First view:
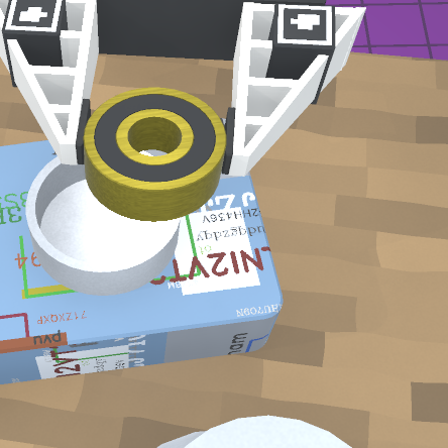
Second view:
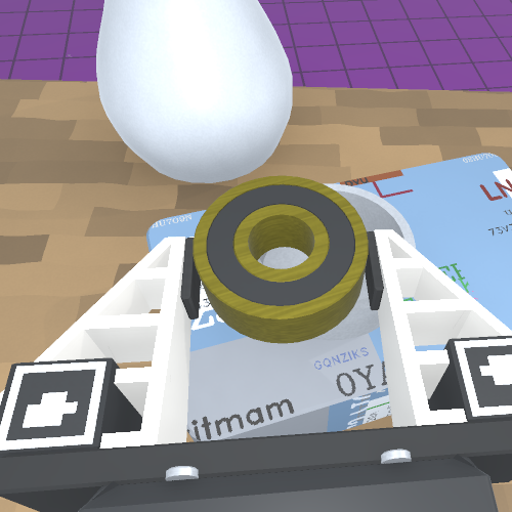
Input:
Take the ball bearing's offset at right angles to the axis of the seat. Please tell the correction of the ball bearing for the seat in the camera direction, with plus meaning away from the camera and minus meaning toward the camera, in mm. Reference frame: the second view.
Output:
+12.5 mm
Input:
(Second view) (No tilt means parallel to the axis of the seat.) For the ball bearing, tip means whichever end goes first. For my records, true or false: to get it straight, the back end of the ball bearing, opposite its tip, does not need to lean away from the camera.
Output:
False
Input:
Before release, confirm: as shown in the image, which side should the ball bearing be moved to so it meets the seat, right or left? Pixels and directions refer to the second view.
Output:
Right
